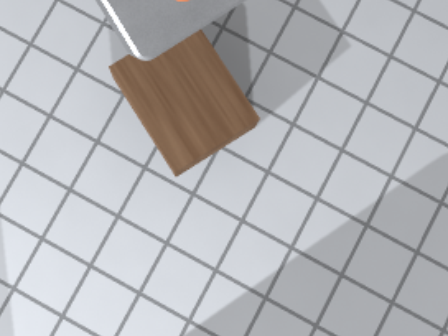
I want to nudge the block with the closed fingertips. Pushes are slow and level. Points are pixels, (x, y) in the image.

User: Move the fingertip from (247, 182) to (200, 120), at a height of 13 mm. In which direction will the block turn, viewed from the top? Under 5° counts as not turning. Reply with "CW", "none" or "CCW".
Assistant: none
